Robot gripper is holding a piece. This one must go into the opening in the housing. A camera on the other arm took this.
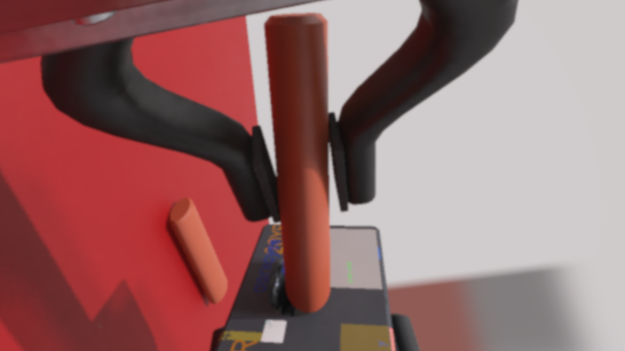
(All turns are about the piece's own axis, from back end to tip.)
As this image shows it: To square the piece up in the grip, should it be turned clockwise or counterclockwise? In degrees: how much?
0 deg
